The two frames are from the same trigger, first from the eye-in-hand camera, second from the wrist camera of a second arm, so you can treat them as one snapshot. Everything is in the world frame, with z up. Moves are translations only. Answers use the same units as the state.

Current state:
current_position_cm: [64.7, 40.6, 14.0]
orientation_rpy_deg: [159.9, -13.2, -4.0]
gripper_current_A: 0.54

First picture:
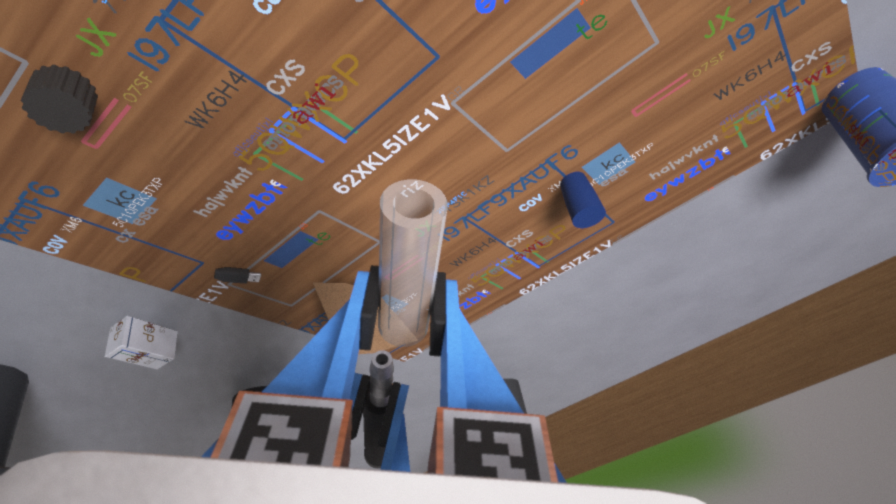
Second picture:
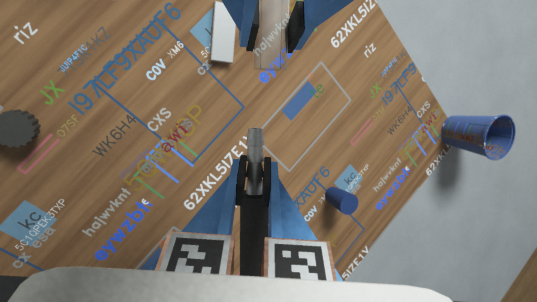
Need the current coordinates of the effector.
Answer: [64.7, 40.6, 14.0]
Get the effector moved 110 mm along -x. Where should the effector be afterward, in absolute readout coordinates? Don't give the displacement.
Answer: [53.7, 40.6, 14.0]
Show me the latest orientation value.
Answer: [159.9, -13.2, -4.0]
